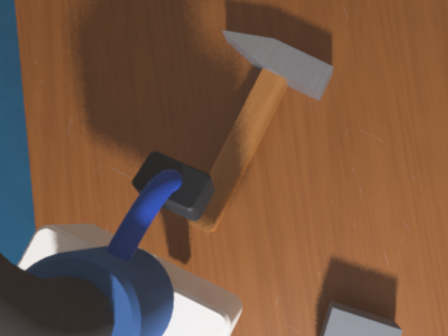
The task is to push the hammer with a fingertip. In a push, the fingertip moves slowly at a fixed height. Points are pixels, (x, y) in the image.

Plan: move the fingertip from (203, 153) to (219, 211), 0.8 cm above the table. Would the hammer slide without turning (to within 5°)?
No
